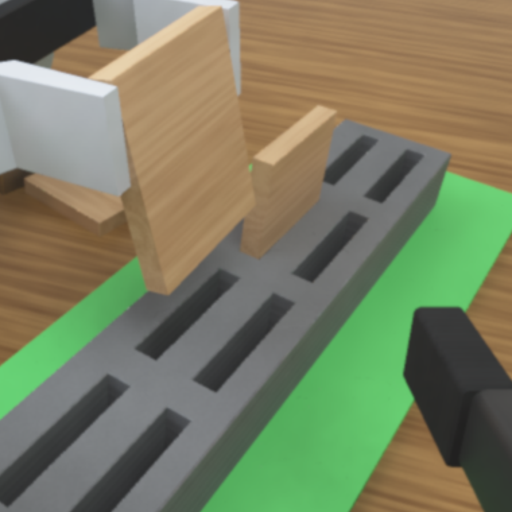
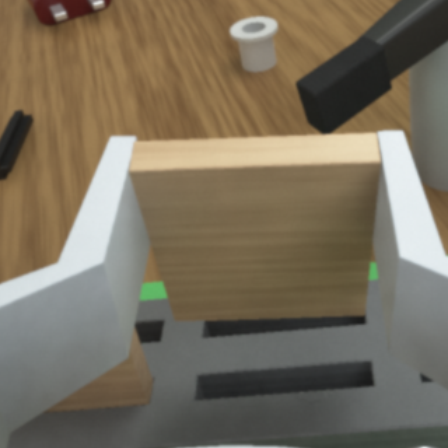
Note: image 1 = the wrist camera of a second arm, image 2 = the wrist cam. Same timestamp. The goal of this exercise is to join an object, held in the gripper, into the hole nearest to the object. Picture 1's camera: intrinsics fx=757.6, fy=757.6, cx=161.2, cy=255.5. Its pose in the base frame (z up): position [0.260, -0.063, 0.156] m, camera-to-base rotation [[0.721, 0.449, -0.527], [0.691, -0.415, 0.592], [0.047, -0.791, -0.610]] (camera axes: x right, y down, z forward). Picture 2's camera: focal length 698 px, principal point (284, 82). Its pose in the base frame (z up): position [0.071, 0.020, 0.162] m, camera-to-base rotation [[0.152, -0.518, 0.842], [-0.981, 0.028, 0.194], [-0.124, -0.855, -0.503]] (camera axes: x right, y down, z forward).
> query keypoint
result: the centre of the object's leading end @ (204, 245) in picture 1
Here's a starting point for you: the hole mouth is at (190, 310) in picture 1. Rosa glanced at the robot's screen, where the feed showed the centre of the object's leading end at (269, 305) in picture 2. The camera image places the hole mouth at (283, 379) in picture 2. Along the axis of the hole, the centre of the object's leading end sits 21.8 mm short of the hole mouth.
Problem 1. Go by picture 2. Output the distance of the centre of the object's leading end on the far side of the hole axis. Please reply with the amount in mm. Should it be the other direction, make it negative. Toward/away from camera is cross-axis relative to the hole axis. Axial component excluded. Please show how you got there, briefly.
Picture 2: lower end at (269, 305), hole at (283, 379)
Picture 1: lower end at (204, 245), hole at (190, 310)
Let g be the gap along the axis, d the offset away from picture 2's camera, and s the offset to the right in picture 2
s ≈ 0.2 mm
In picture 2 it looks 14.8 mm out along the axis: 0.6 g + 0.8 d = 14.8
In picture 1 it looks 15.8 mm out along the axis: 0.75 g - 0.23 d - 0.62 s = 15.8
Solving: g = 21.9 mm, d = 2.1 mm
Final answer: +2.1
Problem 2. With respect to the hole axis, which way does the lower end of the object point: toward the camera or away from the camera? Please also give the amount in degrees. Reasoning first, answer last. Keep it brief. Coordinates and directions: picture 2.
If it were straight, the object would be seen about 43° from end-on
It's seen about 27° from end-on
Its tail end leans 43 - 27 = 16° toward the camera, so its lower end points away from the camera
Final answer: away, 16°
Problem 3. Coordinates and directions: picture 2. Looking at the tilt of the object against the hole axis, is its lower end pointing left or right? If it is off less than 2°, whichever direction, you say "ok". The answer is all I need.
left
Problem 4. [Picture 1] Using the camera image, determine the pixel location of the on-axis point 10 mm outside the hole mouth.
(193, 280)
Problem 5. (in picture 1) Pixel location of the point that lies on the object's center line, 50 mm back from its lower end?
(160, 44)
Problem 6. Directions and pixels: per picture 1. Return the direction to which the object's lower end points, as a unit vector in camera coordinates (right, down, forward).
[0.21, 0.82, 0.54]
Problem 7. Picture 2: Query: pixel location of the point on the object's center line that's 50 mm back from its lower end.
(255, 156)
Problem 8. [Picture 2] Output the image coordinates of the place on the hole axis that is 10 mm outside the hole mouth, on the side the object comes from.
(277, 350)
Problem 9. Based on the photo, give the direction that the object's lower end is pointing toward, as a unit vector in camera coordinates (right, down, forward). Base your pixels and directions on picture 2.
[0.03, 0.71, 0.71]
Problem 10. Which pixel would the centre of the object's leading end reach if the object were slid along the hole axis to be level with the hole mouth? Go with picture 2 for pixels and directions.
(282, 371)
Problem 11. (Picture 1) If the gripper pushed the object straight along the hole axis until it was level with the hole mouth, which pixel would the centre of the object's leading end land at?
(197, 313)
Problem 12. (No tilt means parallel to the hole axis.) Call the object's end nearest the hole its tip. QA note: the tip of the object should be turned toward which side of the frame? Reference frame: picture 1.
Left
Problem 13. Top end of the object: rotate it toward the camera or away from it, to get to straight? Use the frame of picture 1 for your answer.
Toward
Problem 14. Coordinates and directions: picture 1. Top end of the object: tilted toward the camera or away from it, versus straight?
Away
